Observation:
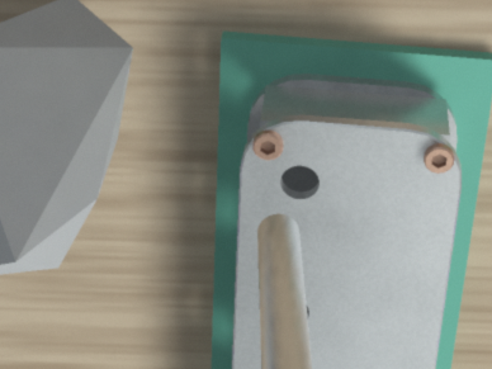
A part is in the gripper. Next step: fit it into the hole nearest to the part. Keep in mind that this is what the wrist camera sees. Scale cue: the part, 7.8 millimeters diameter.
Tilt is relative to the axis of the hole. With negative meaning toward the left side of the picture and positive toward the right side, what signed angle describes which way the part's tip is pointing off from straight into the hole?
-4.8°
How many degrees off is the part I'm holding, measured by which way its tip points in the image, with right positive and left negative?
-4.8°
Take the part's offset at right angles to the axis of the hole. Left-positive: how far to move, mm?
-3 mm
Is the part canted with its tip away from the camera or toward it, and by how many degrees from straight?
Tip away from the camera, 6.1°
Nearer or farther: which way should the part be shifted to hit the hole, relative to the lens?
Farther
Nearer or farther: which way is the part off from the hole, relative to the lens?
Nearer
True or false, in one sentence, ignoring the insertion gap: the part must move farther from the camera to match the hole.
True, it must move farther from the camera.
